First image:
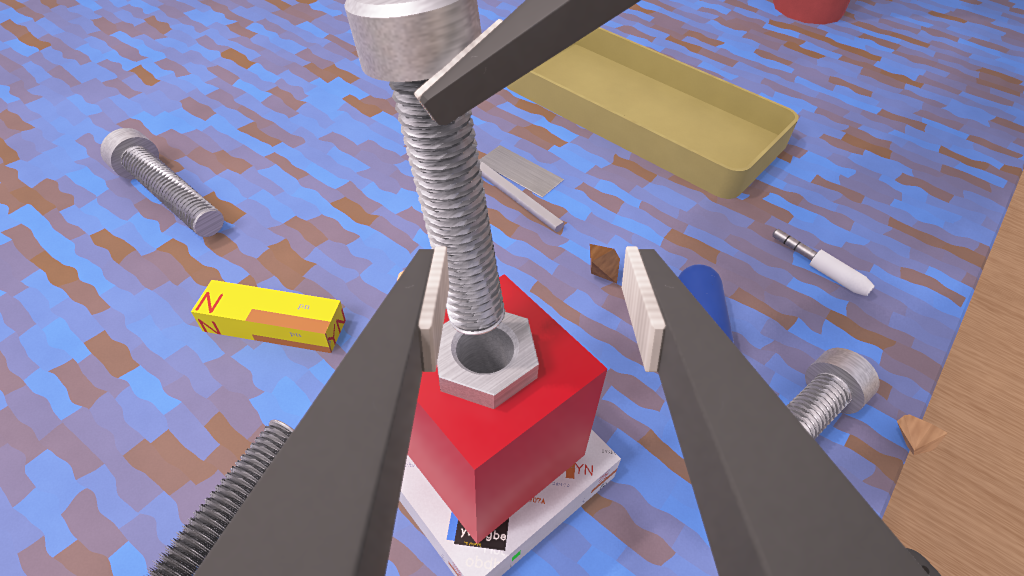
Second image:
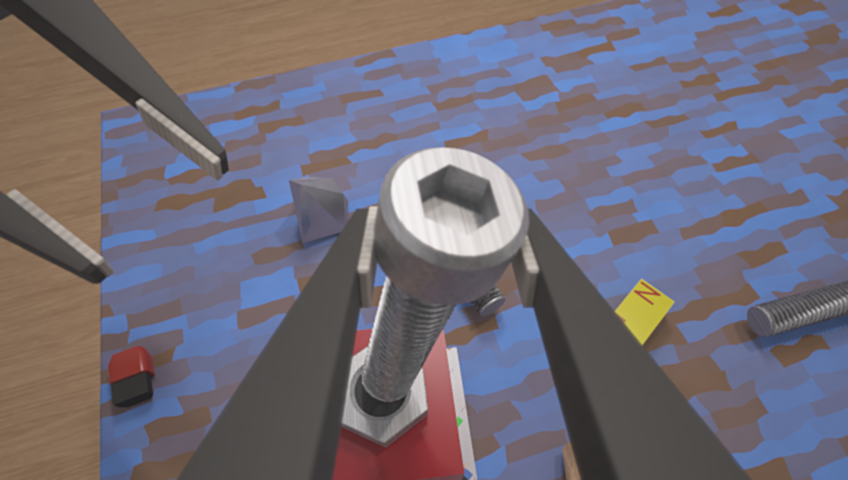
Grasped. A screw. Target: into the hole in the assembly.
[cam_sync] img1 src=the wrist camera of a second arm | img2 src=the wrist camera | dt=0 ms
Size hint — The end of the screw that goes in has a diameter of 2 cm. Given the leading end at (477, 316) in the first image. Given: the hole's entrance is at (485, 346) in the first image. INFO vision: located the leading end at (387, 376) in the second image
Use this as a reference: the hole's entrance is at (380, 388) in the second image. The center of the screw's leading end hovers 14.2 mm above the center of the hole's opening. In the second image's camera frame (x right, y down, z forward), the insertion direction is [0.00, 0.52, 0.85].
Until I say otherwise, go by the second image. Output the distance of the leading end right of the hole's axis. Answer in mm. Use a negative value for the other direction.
4
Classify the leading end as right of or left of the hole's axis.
Right
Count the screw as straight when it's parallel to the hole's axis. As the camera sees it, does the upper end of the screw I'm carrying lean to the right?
Yes
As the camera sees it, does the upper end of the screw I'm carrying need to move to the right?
No
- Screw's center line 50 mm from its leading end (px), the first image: (452, 195)
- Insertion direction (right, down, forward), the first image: [-0.03, 0.65, 0.76]
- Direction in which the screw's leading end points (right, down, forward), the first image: [0.11, 0.74, 0.66]
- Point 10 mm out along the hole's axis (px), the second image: (378, 381)
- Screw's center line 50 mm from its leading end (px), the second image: (409, 320)
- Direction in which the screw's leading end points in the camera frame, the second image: [-0.19, 0.55, 0.82]
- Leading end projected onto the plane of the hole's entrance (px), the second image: (389, 386)
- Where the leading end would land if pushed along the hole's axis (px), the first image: (477, 340)
